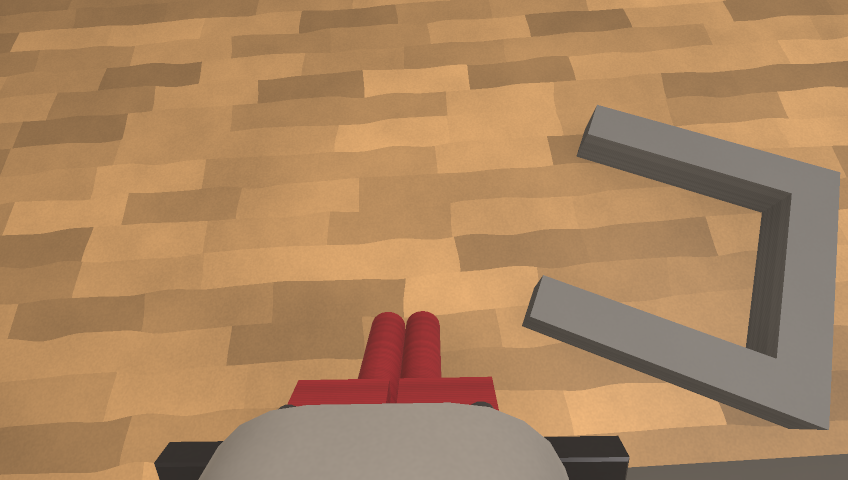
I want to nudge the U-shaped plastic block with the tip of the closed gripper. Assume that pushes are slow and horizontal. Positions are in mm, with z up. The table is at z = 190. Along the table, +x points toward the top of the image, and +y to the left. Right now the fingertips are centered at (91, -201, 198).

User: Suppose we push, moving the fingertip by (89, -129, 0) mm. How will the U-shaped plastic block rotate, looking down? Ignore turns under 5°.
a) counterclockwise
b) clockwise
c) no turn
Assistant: b
